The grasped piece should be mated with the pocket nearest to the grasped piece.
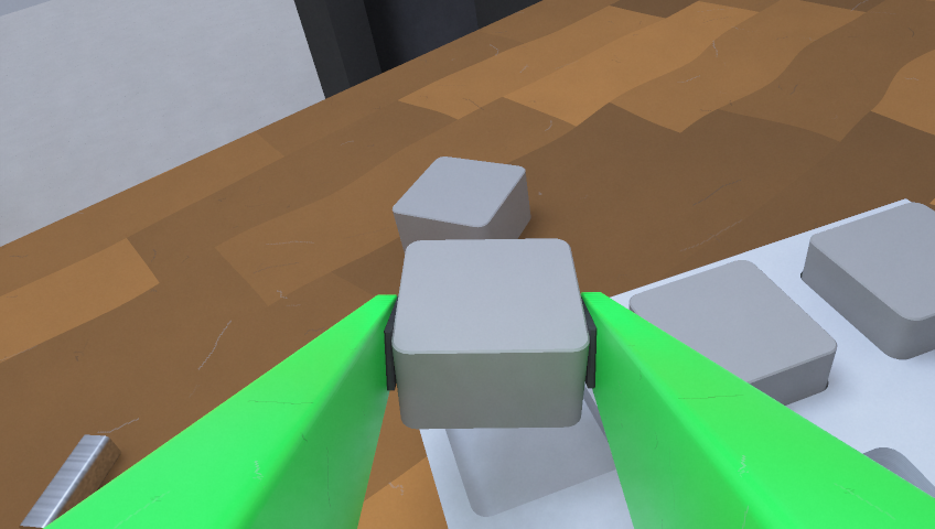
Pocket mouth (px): (525, 427)
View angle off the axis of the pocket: 36°
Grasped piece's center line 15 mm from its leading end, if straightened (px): (479, 313)
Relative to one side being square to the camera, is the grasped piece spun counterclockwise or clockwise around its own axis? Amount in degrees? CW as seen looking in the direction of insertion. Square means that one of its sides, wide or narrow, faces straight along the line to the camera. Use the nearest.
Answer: 1° counterclockwise
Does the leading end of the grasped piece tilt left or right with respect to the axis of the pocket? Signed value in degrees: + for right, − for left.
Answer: -8
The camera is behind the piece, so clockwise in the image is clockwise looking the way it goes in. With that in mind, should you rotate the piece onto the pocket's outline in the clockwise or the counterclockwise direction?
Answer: Rotate it in the counterclockwise direction.
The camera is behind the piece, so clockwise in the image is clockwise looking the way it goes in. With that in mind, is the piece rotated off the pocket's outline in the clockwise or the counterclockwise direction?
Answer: It's rotated off in the clockwise direction.
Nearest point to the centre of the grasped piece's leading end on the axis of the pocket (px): (513, 358)
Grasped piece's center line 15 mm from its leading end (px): (489, 309)
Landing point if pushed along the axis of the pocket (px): (503, 433)
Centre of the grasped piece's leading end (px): (489, 363)
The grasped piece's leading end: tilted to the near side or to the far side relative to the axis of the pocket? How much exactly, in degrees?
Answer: 3° to the near side
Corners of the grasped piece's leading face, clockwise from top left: (413, 311), (563, 309), (583, 428), (399, 430)
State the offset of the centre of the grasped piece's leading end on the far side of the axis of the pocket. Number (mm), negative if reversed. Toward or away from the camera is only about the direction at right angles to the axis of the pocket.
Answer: -0.4
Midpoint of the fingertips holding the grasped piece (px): (489, 318)
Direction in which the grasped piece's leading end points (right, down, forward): [0.01, 0.82, 0.57]
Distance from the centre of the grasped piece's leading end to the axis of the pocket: 5.2 mm
